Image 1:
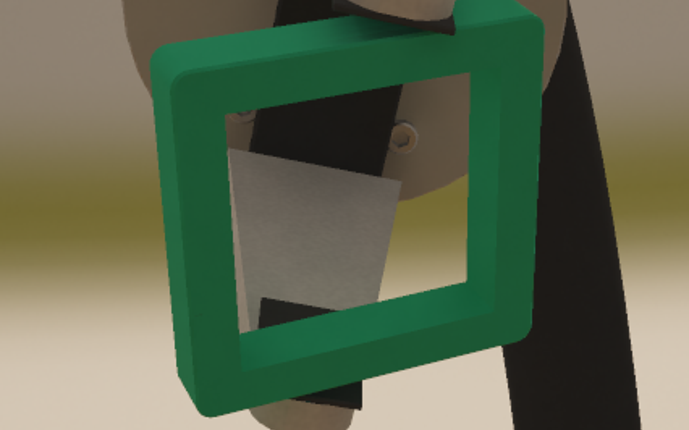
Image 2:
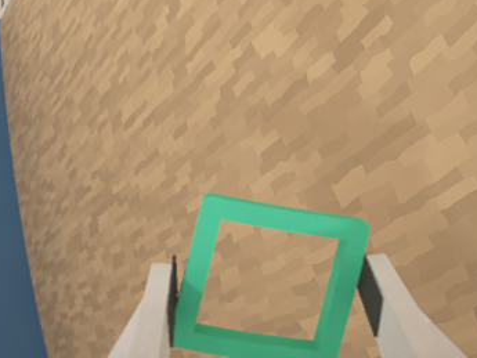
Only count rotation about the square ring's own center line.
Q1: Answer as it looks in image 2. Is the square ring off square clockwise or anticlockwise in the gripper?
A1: Clockwise
